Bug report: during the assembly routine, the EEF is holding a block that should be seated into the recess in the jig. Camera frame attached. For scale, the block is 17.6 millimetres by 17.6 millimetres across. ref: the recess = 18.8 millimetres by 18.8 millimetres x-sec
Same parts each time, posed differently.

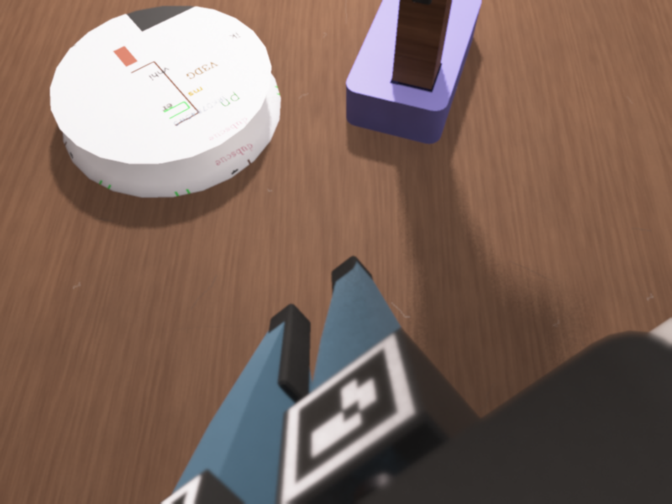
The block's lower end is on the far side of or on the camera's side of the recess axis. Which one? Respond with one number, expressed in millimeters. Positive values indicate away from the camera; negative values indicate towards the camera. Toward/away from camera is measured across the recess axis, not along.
0
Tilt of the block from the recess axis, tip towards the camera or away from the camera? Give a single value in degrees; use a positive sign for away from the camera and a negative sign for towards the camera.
0
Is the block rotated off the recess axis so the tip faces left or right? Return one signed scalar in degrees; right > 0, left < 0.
0
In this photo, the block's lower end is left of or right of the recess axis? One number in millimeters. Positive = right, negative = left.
0
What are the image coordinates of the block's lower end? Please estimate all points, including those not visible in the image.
[416, 71]

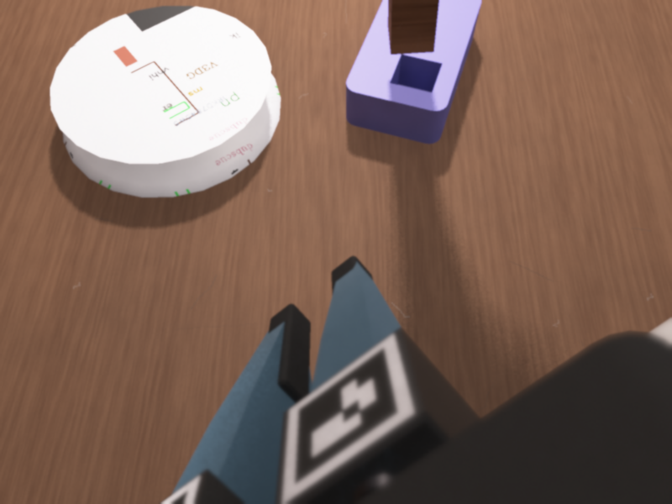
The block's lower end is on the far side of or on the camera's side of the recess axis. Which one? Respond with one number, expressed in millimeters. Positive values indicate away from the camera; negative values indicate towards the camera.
1
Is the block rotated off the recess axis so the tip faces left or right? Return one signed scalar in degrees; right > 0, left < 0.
3
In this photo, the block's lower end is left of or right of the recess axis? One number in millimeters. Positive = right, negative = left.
-4
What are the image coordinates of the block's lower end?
[410, 39]

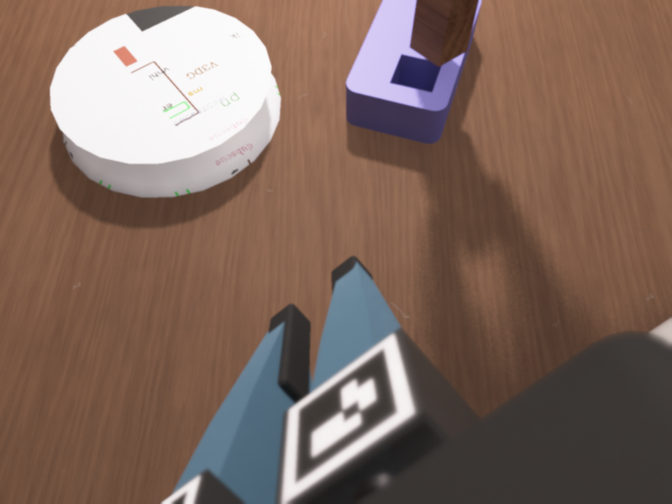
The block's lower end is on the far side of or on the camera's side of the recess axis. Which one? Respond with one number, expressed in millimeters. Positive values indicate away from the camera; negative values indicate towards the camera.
8
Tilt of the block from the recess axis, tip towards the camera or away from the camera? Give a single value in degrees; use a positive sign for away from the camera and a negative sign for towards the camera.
-7
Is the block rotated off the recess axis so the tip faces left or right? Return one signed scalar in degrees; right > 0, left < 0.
-1
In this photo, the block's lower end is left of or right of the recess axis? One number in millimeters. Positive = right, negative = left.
8
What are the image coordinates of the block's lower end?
[438, 49]

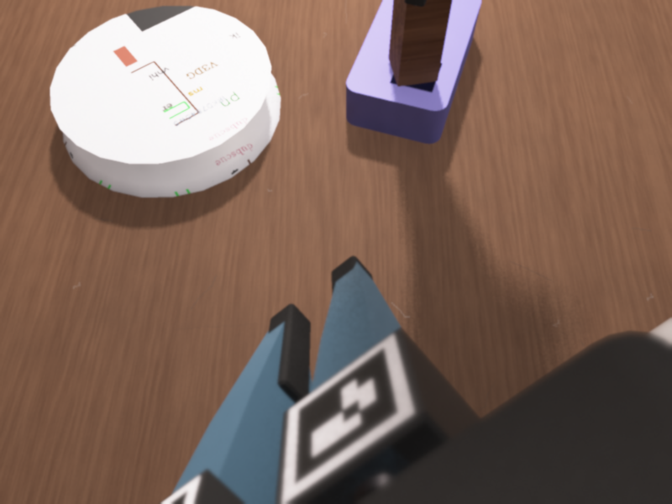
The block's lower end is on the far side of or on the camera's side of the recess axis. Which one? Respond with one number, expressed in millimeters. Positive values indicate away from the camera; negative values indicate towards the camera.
0
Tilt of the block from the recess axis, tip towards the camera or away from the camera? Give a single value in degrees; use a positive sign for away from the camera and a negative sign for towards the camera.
0
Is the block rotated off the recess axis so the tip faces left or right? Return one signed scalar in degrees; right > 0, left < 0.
0
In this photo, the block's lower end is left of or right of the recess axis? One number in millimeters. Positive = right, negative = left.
-2
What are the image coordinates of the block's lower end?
[412, 69]

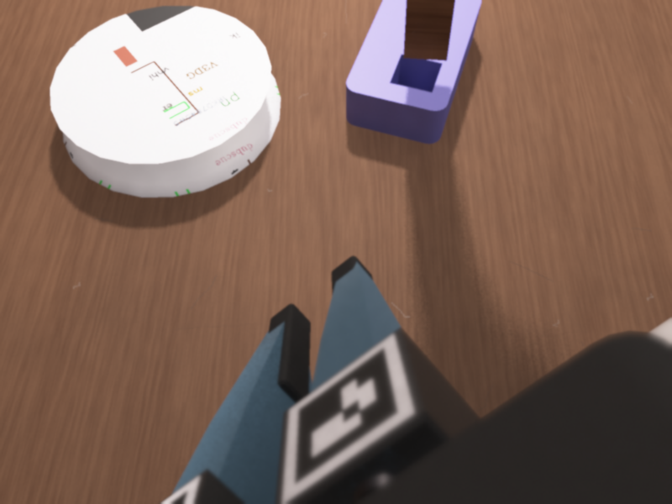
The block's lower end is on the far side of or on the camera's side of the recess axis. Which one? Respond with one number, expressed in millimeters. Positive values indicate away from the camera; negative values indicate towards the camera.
0
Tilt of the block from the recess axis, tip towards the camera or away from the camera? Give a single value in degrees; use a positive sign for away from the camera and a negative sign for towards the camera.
4
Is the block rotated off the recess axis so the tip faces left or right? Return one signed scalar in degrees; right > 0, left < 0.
2
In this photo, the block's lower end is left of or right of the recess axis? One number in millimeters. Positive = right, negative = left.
3
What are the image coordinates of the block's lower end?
[426, 44]

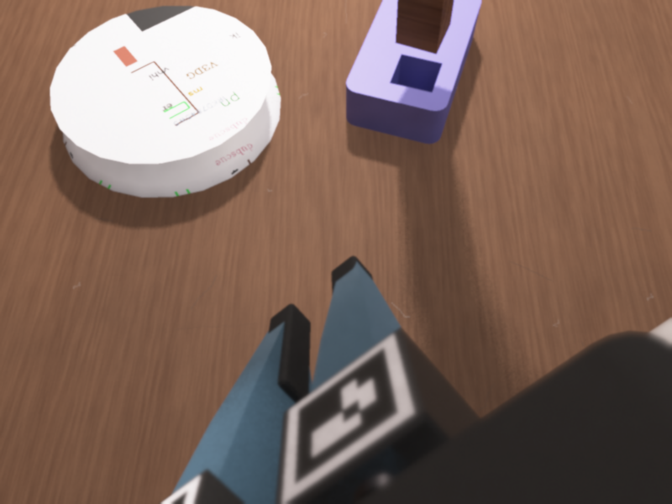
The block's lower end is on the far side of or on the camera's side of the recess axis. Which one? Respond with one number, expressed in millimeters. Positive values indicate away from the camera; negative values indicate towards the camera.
2
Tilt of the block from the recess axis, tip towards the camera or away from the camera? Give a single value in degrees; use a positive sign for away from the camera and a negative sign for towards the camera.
4
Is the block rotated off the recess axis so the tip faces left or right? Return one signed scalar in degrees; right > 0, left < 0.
2
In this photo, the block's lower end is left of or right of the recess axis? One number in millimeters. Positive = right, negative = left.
0
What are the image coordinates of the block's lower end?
[423, 34]
